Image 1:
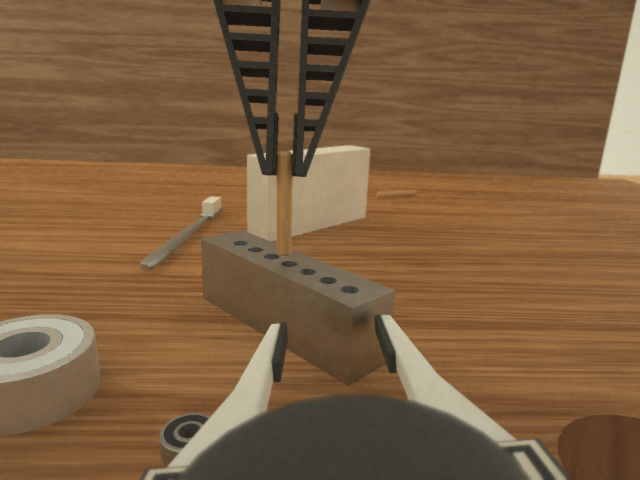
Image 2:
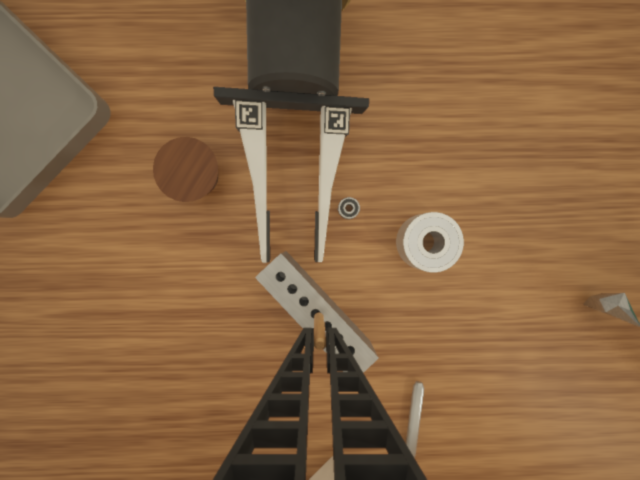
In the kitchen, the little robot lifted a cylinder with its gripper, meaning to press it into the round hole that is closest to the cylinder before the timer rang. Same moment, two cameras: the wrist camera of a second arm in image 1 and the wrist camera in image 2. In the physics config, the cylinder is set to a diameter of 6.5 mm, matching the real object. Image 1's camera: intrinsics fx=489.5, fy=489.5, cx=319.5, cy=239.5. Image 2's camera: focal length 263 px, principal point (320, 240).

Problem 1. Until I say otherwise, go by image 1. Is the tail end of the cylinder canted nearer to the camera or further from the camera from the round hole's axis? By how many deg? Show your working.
Leading end at (283, 254)
30 mm back along its center line: (284, 185)
If it were straight, that would be at (285, 186)
The difference has a component of 0.4 px further from the camera
At about 0.49 px/mm, that's 0.4 / 0.49 = 0.8 mm
Its tail end leans asin(0.8 / 30) = 2° that way, so its leading end points nearer to the camera
Final answer: 2° further
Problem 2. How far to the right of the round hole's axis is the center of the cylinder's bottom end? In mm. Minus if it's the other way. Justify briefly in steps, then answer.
Leading end at (283, 254), round hole at (289, 263)
Gap along the axis ≈ 3.8 mm
Pushed straight in, it lands at (283, 263)
Its miss has a component of 5.6 px to the left
Scale that way ≈ 2.32 px/mm
Offset = 5.6 / 2.32 = 2.4 mm
Final answer: -2.4
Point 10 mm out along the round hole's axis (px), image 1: (289, 241)
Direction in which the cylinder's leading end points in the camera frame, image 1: [-0.03, 0.96, 0.28]
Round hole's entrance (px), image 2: (315, 313)
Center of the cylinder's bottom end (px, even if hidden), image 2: (319, 316)
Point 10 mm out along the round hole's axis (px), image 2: (315, 318)
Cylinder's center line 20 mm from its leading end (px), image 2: (319, 327)
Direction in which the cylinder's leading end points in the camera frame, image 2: [-0.02, -0.04, 1.00]
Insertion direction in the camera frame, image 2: [-0.01, -0.01, 1.00]
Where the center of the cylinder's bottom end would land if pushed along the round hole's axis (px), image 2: (318, 315)
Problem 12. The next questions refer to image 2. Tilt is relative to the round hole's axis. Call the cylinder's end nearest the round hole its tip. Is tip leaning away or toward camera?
toward
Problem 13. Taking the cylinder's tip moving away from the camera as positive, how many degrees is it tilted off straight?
-2°
